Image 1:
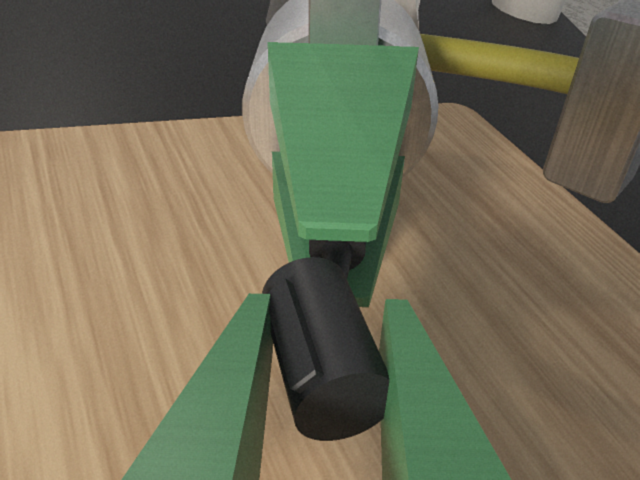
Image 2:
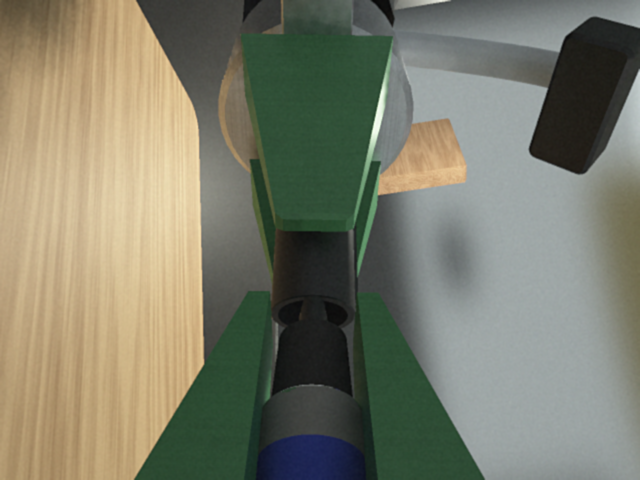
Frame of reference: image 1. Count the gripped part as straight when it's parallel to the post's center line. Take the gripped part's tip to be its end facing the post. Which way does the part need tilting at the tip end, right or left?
Right
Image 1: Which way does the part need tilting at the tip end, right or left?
Right
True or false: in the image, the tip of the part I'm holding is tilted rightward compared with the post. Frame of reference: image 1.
False
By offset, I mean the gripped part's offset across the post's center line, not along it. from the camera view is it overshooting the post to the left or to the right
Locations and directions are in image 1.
to the left
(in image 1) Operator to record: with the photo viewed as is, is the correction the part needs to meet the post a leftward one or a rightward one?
Rightward
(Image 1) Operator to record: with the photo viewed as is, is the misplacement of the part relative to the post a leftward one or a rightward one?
Leftward
